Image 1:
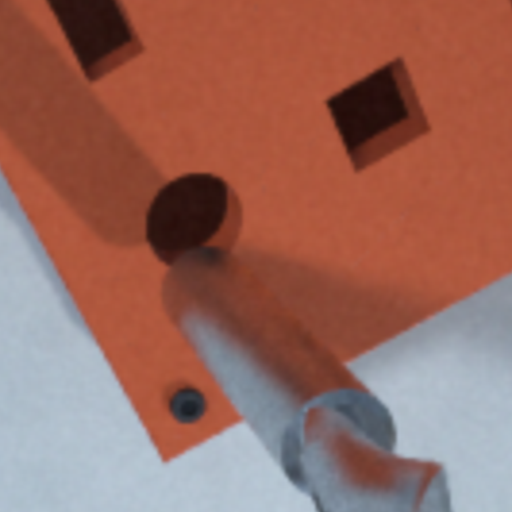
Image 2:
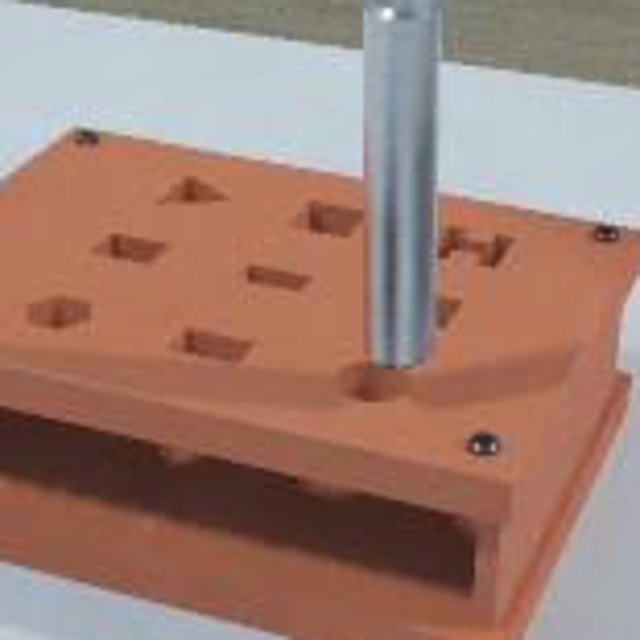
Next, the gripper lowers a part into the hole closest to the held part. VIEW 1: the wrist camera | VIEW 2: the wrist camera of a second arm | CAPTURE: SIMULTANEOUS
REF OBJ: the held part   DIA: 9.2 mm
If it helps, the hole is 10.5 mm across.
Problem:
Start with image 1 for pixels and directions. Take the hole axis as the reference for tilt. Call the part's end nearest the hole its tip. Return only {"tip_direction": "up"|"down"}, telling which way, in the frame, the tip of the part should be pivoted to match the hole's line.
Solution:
{"tip_direction": "up"}
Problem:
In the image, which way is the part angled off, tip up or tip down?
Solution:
Tip down
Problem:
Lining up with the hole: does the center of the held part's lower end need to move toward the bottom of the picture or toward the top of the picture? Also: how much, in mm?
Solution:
5.1 mm up
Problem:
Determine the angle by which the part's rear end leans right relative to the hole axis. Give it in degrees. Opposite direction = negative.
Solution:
0.4
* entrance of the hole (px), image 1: [194, 222]
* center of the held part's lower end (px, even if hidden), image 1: [202, 287]
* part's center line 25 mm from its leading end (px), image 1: [265, 361]
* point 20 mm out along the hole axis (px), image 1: [239, 280]
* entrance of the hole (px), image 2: [373, 381]
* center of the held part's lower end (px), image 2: [398, 355]
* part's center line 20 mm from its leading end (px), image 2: [400, 213]
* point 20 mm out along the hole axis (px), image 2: [377, 246]
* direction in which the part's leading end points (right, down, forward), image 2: [-0.01, 0.92, 0.39]
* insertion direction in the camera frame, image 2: [-0.04, 0.90, 0.43]
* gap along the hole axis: 6.4 mm
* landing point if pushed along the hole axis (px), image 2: [397, 397]
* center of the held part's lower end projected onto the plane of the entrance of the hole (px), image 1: [189, 269]
